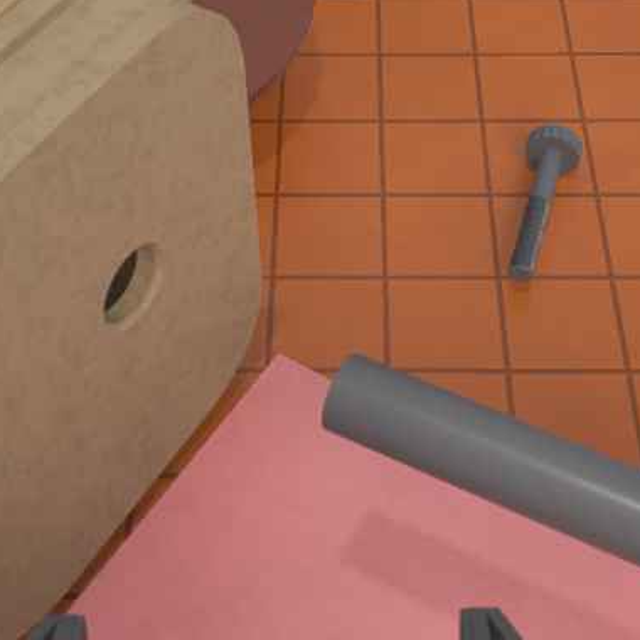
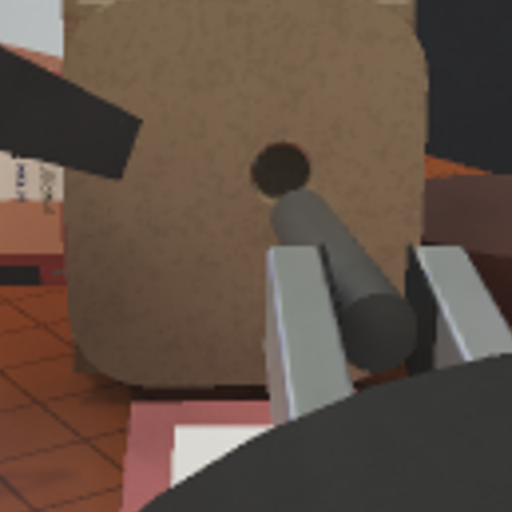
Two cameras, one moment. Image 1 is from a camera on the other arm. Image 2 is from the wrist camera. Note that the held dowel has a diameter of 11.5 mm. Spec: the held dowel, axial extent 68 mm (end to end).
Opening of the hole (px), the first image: (134, 287)
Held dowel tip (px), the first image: (341, 391)
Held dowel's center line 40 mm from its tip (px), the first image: (619, 509)
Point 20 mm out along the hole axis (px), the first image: (246, 344)
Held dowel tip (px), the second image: (300, 218)
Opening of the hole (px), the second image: (282, 174)
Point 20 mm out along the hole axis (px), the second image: (291, 197)
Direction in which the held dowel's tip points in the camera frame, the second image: [-0.09, -0.24, 0.97]
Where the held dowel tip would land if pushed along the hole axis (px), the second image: (282, 174)
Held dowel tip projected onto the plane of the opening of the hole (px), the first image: (134, 287)
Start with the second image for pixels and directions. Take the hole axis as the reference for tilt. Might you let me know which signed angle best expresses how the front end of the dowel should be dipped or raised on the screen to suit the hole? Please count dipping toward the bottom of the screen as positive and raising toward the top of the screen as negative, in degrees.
-2.3°
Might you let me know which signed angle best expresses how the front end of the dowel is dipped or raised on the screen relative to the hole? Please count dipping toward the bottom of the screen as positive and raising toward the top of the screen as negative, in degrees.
+2.3°
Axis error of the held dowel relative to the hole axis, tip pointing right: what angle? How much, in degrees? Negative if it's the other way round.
-2.8
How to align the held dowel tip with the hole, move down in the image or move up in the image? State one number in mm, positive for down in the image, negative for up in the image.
0.0
